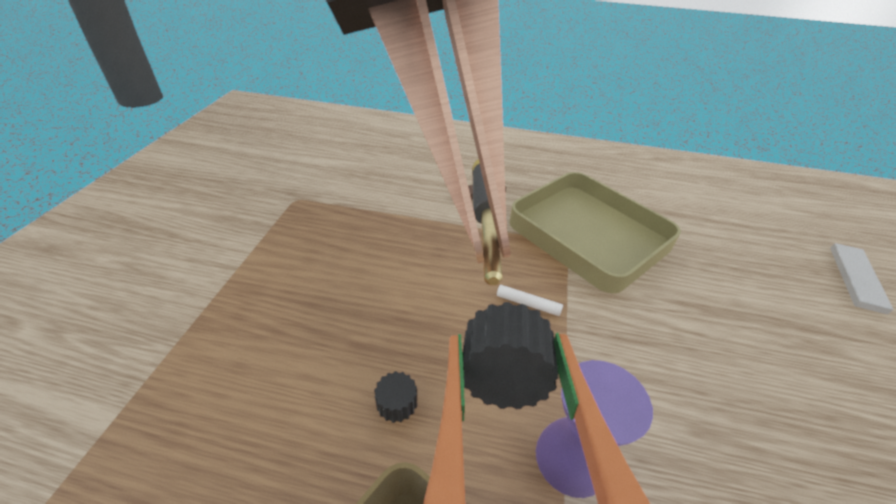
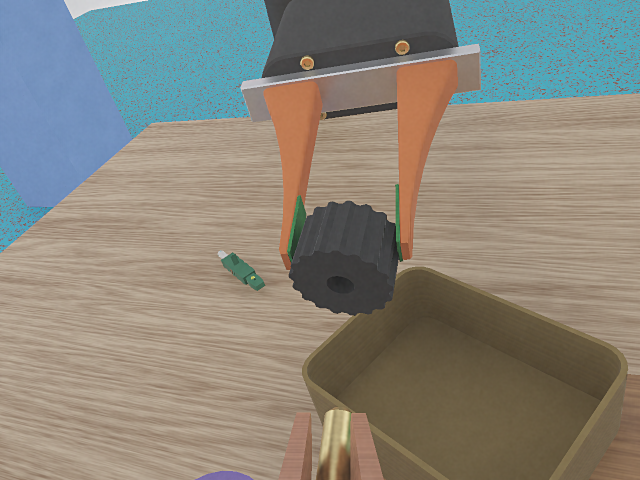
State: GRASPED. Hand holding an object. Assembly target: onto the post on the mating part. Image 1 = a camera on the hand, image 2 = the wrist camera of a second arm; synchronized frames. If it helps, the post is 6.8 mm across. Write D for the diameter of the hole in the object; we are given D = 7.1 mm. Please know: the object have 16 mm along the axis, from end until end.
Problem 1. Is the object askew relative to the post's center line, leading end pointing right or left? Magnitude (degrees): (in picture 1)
Right, 5 degrees
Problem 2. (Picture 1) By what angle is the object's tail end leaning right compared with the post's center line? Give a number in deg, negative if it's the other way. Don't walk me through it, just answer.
-5
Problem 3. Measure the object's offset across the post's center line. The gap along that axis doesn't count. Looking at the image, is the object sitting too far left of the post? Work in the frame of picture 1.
No
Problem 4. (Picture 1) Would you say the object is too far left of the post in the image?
No
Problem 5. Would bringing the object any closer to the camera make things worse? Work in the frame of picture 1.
Yes
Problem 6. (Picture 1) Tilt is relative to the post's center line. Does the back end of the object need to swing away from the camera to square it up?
Yes
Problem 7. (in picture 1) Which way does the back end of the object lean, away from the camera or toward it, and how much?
Toward the camera, 3 degrees.
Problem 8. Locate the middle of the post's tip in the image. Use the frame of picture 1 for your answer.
(493, 281)
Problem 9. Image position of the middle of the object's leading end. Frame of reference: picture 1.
(508, 335)
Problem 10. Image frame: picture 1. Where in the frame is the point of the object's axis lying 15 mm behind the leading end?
(508, 375)
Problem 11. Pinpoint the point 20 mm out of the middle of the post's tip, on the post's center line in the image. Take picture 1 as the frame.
(496, 320)
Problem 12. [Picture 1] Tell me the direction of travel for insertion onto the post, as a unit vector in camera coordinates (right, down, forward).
[0.04, -0.59, 0.80]
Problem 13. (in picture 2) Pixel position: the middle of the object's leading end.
(340, 285)
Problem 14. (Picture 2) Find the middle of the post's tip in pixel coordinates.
(341, 411)
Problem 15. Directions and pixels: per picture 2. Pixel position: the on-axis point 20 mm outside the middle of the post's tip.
(350, 332)
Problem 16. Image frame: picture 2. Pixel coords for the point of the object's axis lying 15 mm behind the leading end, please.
(351, 239)
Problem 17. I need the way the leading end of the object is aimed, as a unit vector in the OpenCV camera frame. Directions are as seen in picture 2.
[-0.21, 0.74, -0.64]
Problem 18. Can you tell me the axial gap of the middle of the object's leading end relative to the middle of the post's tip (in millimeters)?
30.8 mm
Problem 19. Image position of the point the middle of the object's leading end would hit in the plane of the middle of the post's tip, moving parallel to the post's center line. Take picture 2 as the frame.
(323, 399)
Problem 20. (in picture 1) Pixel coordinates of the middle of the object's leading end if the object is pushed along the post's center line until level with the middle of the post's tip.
(502, 270)
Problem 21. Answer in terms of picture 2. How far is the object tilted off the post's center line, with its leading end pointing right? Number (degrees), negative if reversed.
-5
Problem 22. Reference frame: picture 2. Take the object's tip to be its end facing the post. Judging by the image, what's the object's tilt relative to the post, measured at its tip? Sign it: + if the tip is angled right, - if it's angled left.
-5°
